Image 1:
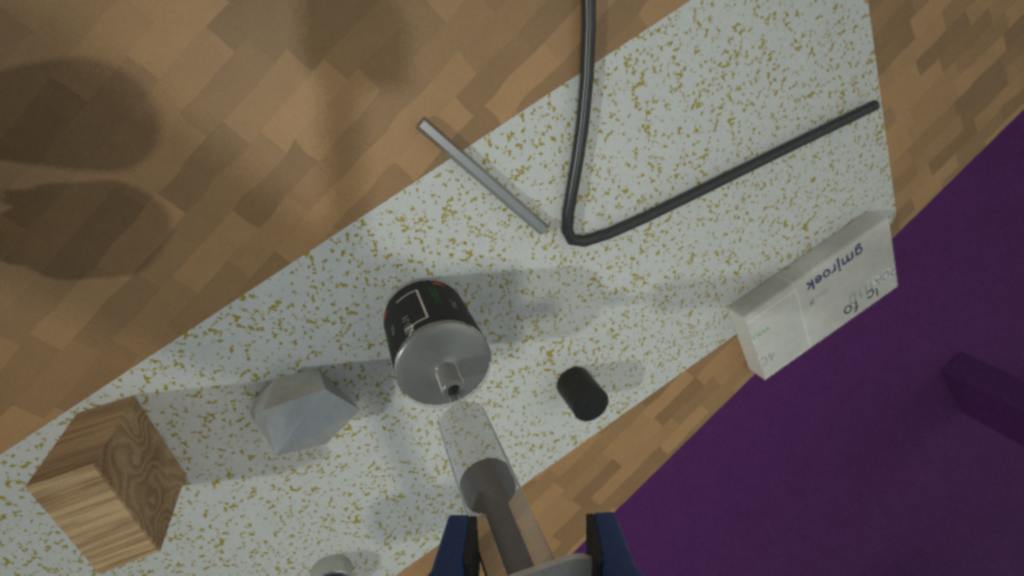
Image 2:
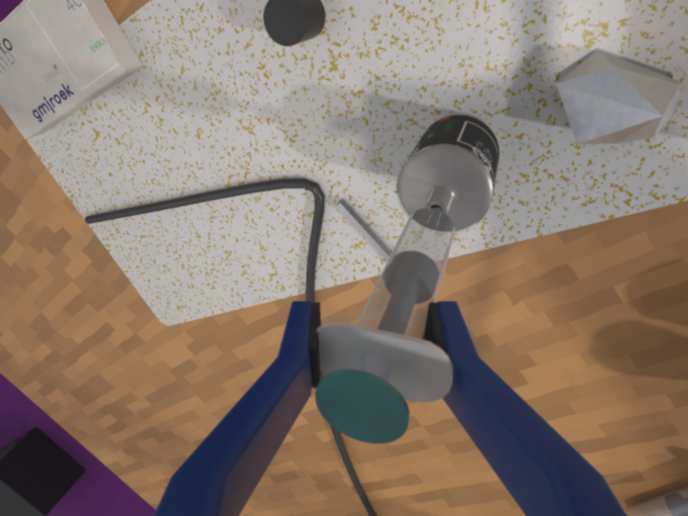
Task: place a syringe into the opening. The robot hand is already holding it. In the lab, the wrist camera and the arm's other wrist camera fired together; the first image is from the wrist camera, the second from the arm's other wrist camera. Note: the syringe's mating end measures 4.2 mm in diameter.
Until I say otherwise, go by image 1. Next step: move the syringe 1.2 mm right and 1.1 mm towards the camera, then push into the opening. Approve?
Yes. It's already straight, so go ahead.
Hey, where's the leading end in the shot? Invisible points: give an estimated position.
[453, 397]
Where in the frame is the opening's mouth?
[454, 391]
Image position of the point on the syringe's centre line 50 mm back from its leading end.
[488, 486]
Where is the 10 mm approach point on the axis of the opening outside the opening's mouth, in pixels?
[460, 405]
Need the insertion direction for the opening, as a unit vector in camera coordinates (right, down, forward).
[-0.32, -0.38, 0.87]
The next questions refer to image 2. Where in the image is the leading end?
[437, 211]
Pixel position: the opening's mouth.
[435, 211]
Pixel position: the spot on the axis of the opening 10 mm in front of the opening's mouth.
[431, 221]
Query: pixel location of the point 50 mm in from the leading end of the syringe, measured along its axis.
[411, 278]
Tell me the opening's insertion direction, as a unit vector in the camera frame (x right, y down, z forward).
[0.33, -0.51, 0.80]
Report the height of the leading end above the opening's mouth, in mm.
2.5 mm
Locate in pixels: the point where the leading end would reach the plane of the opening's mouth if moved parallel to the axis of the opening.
[438, 208]
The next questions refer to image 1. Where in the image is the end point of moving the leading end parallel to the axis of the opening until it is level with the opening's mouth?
[452, 394]
